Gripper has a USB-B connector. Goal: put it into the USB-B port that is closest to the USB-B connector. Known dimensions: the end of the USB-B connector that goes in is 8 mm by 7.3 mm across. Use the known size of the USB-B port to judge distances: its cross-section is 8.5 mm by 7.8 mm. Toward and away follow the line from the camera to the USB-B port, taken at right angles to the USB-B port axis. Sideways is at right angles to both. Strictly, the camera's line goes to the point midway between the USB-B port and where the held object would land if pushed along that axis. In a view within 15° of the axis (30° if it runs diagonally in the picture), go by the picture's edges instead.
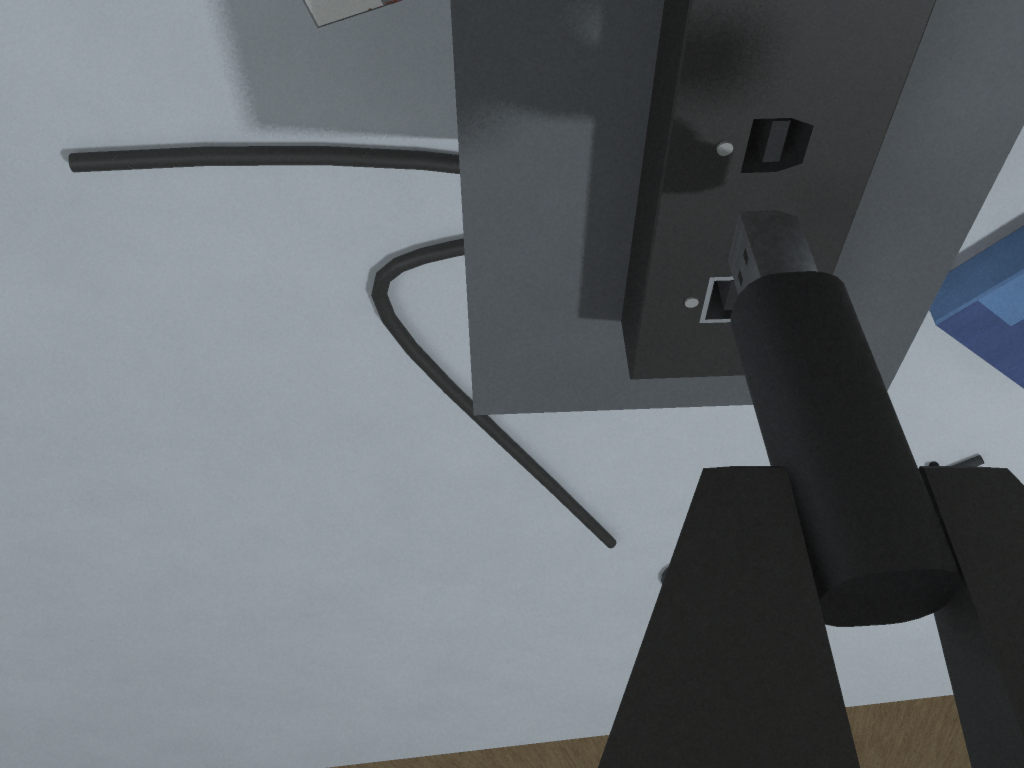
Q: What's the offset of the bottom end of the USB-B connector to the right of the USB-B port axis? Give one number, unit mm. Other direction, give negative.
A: -4.8
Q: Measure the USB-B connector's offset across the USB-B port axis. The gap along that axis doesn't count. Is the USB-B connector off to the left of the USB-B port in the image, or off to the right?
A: It's off to the left.
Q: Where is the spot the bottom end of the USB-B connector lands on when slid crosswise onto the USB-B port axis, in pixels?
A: [796, 202]
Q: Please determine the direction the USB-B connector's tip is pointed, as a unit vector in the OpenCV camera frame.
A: [-0.07, -0.77, 0.63]
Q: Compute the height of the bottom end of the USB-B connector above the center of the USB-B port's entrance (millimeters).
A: 10.5 mm
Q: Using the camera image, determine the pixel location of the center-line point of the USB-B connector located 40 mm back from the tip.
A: [857, 512]
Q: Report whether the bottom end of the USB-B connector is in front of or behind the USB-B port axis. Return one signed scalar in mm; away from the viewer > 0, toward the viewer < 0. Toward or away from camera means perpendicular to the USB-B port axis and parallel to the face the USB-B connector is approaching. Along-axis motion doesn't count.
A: 3.3
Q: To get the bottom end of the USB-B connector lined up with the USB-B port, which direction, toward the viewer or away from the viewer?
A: toward
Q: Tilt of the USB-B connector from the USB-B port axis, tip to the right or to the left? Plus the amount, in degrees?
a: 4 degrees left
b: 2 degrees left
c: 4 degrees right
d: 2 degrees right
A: b
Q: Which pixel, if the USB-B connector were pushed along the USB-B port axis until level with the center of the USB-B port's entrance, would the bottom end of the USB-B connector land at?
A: [745, 177]
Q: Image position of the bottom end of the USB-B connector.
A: [762, 233]
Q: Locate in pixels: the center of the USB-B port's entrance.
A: [777, 145]
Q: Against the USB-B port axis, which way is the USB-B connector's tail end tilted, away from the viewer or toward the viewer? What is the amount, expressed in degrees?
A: toward, 1 degree
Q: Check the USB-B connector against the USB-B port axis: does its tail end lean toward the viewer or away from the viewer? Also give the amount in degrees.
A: toward, 1 degree
